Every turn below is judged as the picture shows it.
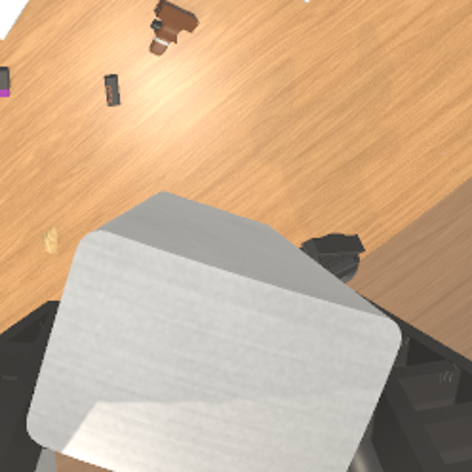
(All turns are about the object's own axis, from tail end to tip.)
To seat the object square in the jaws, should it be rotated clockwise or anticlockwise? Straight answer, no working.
anticlockwise
